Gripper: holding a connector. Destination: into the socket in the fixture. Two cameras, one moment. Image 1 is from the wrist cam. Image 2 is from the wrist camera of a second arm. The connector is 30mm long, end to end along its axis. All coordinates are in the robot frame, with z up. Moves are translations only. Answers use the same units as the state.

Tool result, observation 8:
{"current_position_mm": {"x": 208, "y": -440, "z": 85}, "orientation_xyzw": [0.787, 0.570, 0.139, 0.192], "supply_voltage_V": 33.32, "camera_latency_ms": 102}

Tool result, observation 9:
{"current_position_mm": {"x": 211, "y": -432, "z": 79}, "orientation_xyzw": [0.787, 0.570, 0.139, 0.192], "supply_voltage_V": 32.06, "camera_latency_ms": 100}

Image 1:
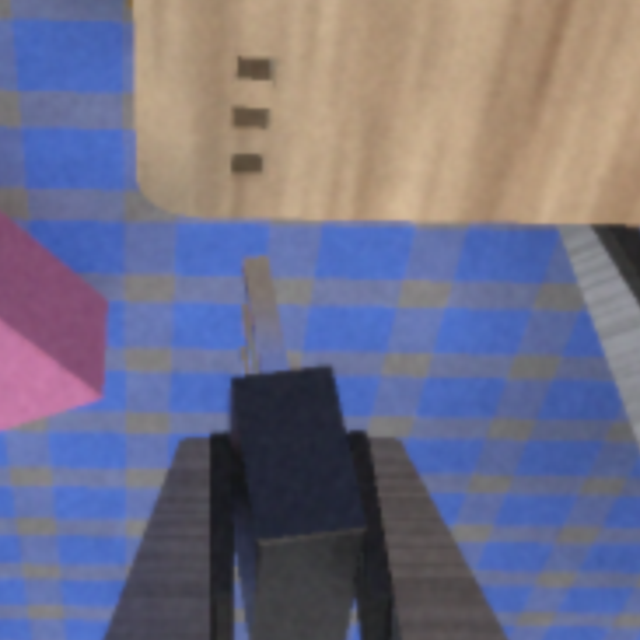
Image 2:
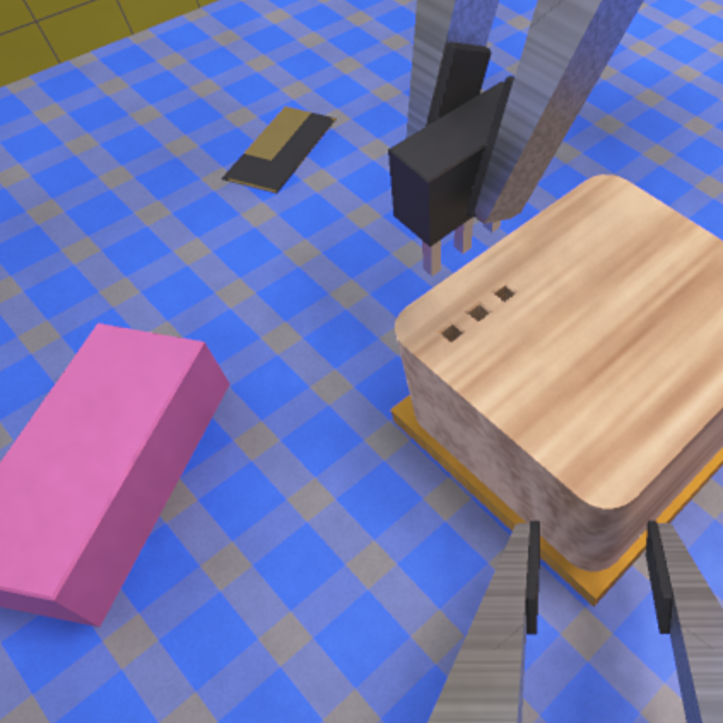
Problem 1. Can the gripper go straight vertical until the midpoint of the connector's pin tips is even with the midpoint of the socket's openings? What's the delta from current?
{"x": 0, "y": 0, "z": -22}
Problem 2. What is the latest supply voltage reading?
32.06 V
